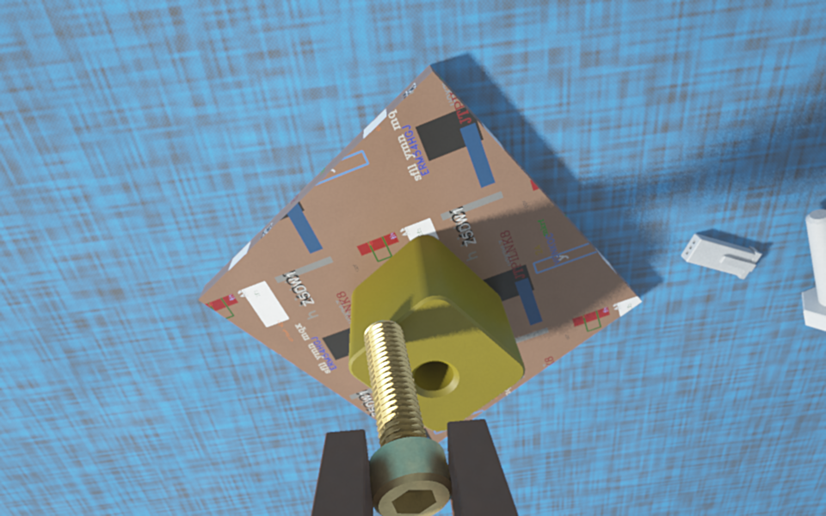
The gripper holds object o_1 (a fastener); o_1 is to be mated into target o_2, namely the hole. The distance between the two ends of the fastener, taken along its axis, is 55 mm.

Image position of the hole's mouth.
(434, 379)
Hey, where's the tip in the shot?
(383, 333)
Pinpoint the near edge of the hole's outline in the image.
(433, 364)
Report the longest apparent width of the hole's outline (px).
40 px
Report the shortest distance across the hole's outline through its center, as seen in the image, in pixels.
30 px
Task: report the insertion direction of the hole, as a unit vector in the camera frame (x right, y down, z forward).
[-0.07, -0.51, 0.86]
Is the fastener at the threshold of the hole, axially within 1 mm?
yes
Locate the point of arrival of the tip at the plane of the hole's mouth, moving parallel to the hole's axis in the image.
(383, 331)
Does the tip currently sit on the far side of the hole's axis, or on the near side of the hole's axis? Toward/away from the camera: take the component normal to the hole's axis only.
near side
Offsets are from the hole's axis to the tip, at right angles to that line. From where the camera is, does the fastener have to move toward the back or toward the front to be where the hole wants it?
back
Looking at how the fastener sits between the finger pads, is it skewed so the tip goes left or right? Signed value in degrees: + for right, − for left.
-6
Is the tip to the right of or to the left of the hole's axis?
left
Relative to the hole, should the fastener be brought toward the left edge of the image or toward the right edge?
It should be brought toward the right edge.
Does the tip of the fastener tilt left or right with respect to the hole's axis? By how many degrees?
left, 5°
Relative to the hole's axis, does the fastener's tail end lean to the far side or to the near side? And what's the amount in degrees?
far side, 6°
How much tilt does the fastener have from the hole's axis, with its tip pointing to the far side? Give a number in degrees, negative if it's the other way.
-6
